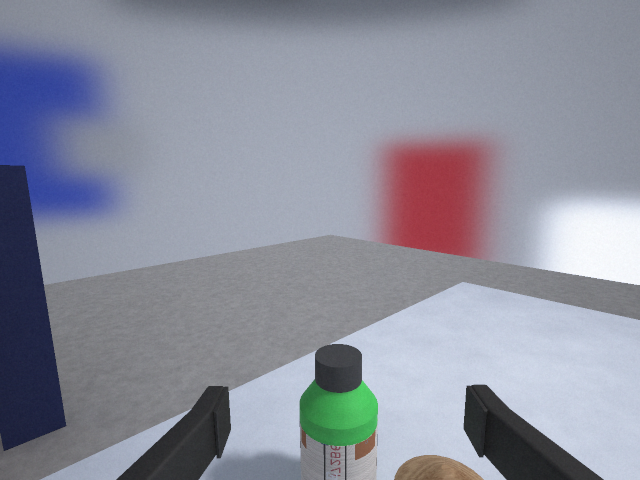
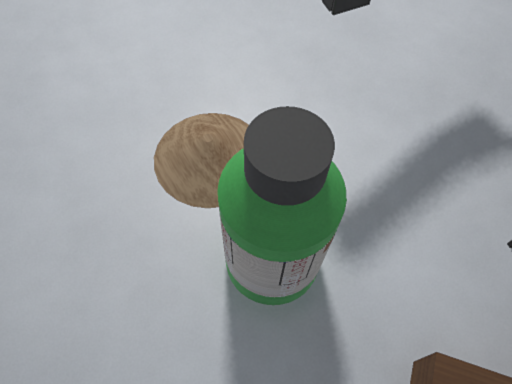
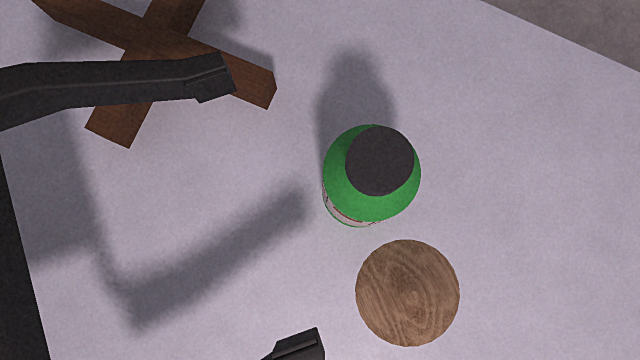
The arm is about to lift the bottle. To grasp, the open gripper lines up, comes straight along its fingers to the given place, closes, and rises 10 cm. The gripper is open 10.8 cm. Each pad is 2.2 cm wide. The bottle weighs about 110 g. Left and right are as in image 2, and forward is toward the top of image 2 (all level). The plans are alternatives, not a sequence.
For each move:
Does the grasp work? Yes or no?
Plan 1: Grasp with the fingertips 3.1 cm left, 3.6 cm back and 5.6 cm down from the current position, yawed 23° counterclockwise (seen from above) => Yes
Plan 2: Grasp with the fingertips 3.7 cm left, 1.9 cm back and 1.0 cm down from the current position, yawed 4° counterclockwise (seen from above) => No
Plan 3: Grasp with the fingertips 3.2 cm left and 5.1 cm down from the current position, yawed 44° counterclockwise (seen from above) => No
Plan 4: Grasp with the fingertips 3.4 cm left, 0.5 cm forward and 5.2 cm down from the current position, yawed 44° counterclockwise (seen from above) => No
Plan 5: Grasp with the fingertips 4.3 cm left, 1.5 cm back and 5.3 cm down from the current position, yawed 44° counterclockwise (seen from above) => Yes
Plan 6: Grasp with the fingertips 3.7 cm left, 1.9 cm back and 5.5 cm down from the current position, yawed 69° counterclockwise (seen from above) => Yes
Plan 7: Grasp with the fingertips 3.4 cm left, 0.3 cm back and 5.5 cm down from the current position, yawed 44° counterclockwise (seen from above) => No
